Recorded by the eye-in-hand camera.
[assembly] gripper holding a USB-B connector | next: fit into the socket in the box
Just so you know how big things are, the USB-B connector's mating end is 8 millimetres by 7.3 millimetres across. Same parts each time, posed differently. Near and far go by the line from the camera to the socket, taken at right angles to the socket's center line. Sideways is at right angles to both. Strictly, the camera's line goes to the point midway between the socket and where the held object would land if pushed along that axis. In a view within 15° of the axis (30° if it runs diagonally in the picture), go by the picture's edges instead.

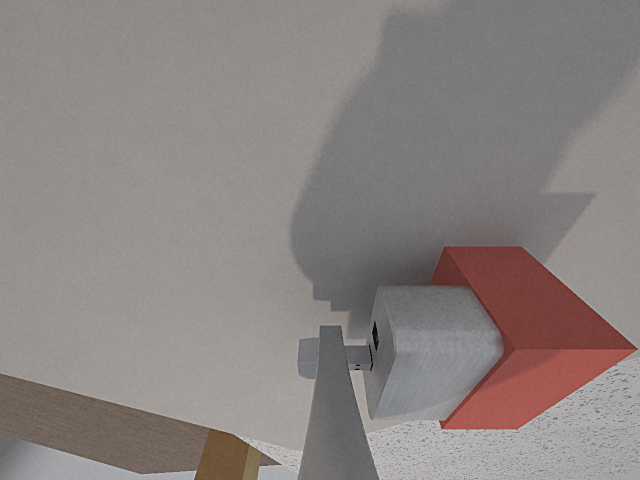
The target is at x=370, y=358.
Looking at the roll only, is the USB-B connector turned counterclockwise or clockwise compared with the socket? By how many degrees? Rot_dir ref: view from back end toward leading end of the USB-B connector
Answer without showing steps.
0 degrees

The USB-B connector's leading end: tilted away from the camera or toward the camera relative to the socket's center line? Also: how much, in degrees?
0 degrees

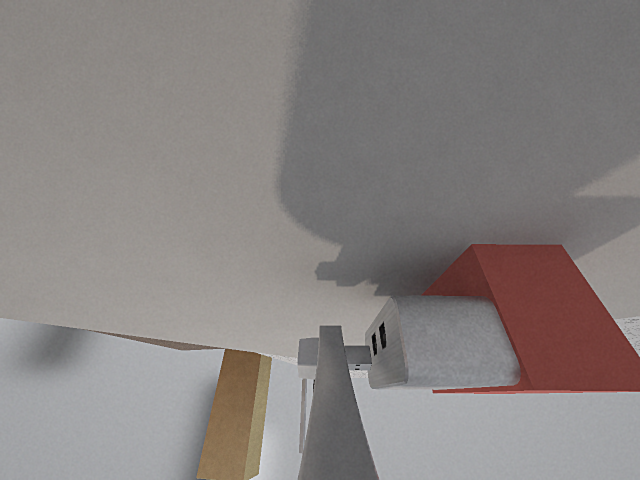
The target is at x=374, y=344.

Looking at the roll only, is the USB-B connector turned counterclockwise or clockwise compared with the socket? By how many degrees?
counterclockwise, 20 degrees

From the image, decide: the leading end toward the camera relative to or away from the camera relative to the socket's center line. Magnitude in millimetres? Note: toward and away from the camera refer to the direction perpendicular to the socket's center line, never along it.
toward, 0.1 mm

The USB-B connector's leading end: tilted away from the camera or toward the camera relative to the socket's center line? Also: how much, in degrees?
0 degrees

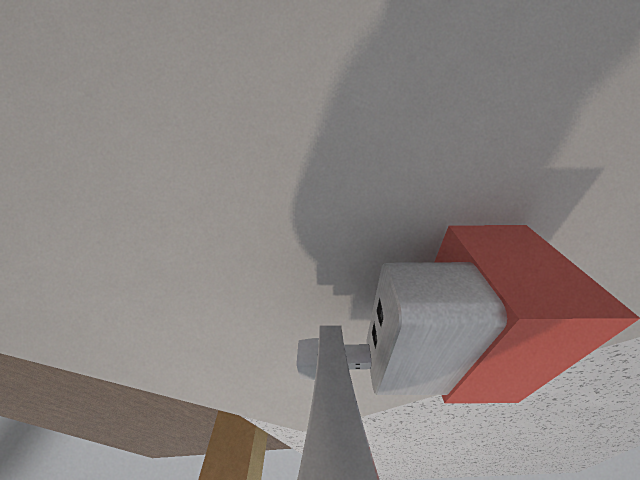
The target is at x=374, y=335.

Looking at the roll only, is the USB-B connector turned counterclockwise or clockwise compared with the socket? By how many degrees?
counterclockwise, 2 degrees

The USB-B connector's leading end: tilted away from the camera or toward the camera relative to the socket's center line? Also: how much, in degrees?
toward, 3 degrees

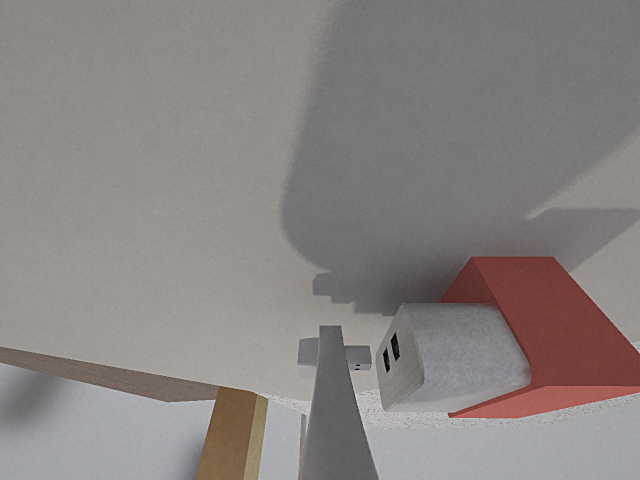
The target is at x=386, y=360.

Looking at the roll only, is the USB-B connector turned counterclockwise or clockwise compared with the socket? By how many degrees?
counterclockwise, 10 degrees

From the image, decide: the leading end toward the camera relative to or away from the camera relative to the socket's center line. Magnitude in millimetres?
toward, 4.2 mm

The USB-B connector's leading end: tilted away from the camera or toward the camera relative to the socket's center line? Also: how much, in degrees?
0 degrees

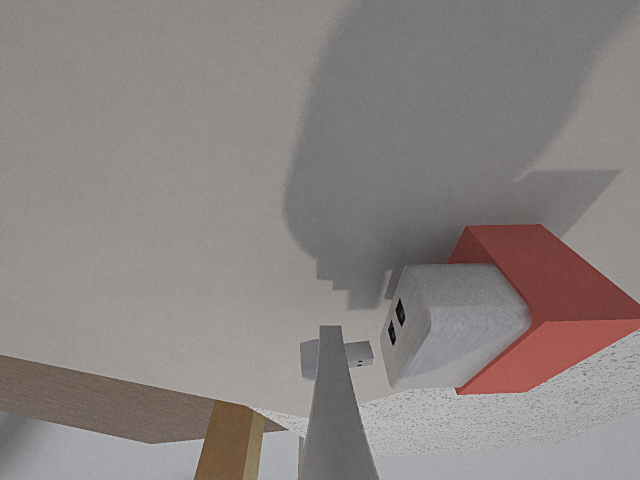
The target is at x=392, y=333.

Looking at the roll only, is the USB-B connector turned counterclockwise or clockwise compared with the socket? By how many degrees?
counterclockwise, 5 degrees

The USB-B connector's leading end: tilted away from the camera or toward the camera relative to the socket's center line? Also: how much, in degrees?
away, 2 degrees

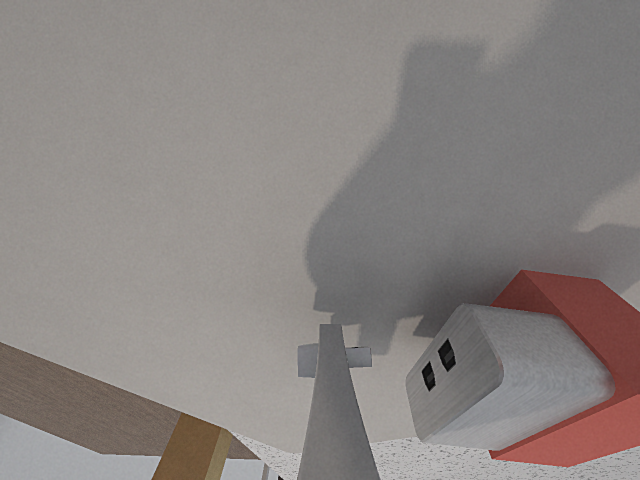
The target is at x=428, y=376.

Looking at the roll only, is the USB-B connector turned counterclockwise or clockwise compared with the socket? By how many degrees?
clockwise, 32 degrees

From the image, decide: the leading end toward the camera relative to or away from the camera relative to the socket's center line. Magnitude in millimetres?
away, 4.1 mm

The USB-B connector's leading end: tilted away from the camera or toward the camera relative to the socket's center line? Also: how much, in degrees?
toward, 8 degrees

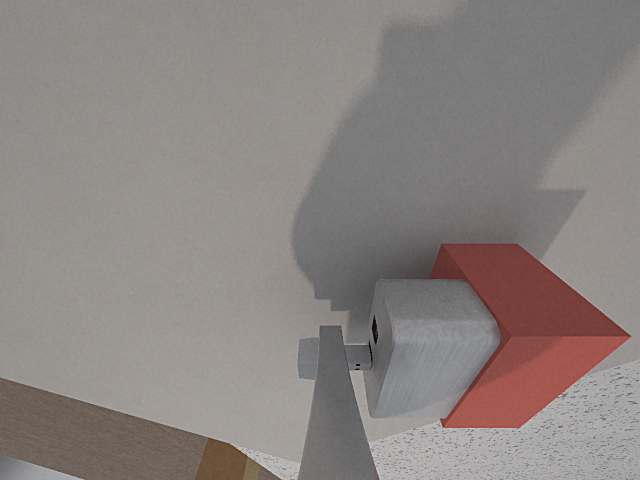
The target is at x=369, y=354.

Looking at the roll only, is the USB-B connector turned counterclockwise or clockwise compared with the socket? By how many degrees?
clockwise, 1 degree

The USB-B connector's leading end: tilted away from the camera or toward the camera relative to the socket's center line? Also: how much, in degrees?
0 degrees

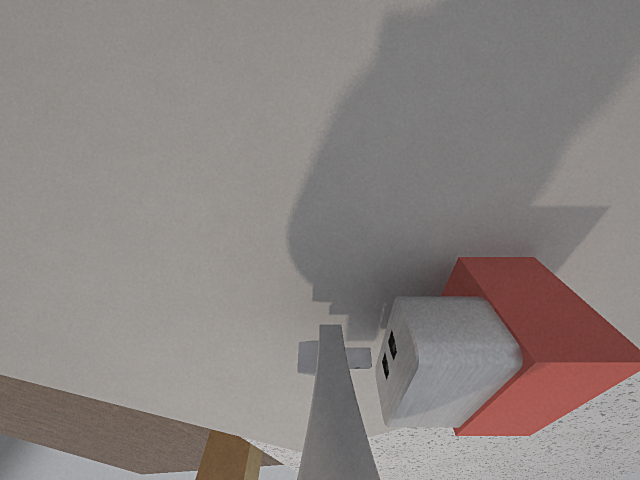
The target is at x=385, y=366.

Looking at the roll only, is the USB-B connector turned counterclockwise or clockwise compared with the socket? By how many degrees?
clockwise, 19 degrees

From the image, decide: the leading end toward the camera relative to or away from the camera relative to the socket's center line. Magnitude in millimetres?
toward, 4.0 mm

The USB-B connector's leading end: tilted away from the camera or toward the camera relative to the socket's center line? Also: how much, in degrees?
0 degrees
